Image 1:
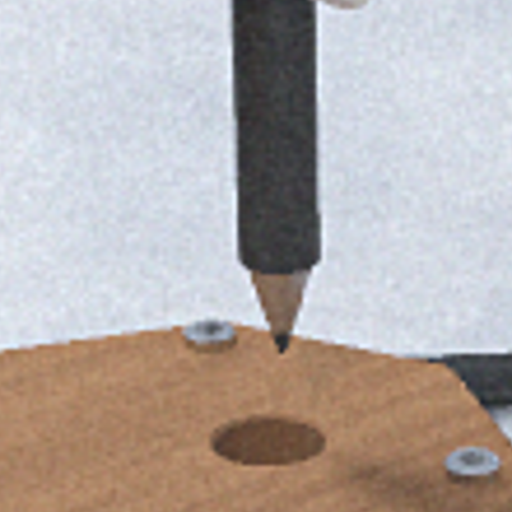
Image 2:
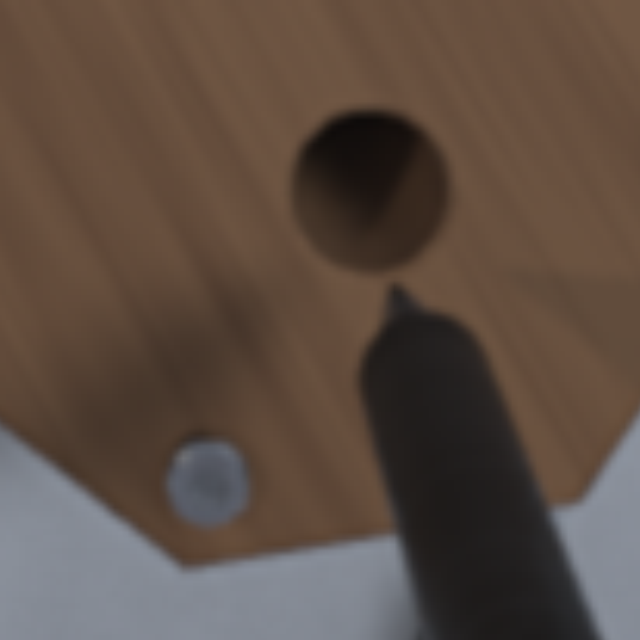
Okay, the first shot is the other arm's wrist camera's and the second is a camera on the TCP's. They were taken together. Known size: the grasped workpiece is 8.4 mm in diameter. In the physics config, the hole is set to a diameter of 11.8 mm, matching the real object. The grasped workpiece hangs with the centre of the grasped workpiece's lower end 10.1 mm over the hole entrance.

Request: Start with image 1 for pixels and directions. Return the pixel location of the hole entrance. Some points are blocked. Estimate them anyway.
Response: [270, 439]
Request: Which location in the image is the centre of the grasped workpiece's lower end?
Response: [282, 351]
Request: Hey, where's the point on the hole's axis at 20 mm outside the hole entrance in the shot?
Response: [265, 265]
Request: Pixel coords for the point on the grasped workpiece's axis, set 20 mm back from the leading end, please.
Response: [277, 173]
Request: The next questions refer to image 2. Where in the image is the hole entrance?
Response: [370, 194]
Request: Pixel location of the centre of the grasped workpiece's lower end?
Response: [394, 289]
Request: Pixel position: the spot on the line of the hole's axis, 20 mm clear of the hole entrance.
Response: [423, 350]
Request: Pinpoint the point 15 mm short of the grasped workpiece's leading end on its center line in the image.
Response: [440, 427]
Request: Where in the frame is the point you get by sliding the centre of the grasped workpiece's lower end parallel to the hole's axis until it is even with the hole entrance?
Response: [370, 215]
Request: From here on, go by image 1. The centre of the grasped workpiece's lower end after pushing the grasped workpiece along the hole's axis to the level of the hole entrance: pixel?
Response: [284, 438]
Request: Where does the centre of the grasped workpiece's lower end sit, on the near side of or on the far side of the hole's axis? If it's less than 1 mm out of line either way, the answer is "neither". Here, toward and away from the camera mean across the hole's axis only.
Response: neither
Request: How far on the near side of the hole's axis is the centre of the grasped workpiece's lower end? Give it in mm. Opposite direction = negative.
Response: 0
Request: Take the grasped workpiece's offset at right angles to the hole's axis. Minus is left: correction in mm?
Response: -2 mm
